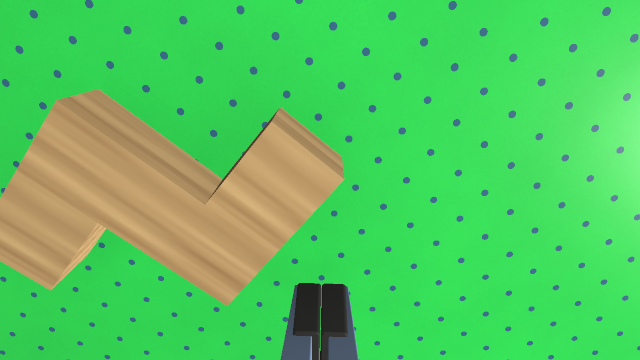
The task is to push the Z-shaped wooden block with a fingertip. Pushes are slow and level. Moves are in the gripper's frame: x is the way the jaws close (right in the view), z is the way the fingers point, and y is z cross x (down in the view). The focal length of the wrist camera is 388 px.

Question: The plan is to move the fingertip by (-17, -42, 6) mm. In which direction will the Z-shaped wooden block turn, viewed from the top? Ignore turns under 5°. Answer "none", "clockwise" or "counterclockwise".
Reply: counterclockwise

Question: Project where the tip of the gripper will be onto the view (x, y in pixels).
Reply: (272, 197)

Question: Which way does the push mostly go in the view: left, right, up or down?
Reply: up

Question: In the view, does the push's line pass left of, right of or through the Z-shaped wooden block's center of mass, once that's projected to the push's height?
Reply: Right of it
